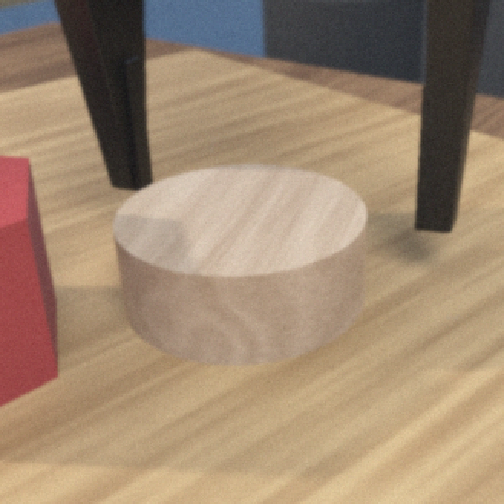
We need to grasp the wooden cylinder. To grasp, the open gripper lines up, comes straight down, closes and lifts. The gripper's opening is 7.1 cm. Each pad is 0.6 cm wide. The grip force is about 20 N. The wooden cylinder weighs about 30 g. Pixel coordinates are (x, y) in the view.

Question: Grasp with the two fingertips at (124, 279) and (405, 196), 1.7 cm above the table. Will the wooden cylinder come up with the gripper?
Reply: Yes.
